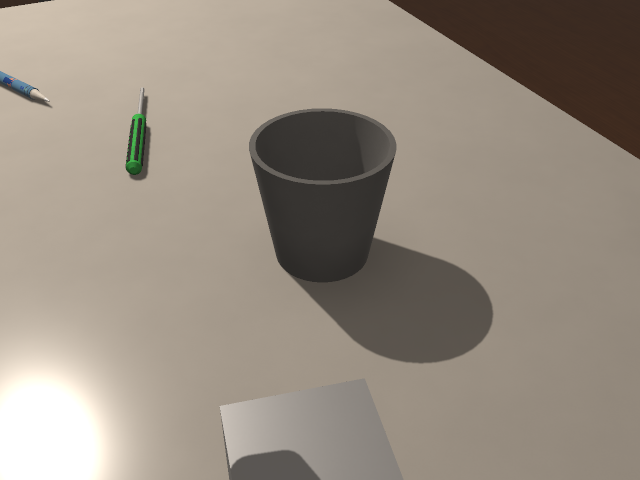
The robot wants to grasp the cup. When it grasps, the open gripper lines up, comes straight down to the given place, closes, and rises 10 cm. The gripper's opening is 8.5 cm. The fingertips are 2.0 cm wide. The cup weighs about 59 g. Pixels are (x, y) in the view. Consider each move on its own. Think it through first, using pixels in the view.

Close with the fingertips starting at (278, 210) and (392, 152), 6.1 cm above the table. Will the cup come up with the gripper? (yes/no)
Way in: clear.
The fingers overlap it by 1.6 cm from their tips.
Width at the pads: 7.6 cm
Once gripped, the pads press on it about 20° from head-on.
Weight: about 59 g
Center of mass: (322, 204), 1.5 cm horizontally from the middle of where it's gripped
The pads can hold that.
Answer: yes

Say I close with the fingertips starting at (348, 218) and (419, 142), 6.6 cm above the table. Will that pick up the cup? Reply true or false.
Way in: clear.
The fingers overlap it by 1.1 cm from their tips.
They only catch its edge, so the first finger pushes it aside.
Answer: false

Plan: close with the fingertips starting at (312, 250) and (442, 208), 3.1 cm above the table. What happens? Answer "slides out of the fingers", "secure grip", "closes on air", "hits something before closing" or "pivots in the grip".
Way in: a finger hits the cup at (294, 182).
Answer: hits something before closing

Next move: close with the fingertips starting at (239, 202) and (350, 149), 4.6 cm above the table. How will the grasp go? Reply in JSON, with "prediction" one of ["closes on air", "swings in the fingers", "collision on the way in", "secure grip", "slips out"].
Way in: clear.
The fingers overlap it by 3.1 cm from their tips.
Width at the pads: 7.2 cm
Once gripped, the pads press on it about 20° from head-on.
Weight: about 59 g
Center of mass: (322, 204), 2.3 cm horizontally from the middle of where it's gripped
The pads can hold that.
Answer: {"prediction": "secure grip"}
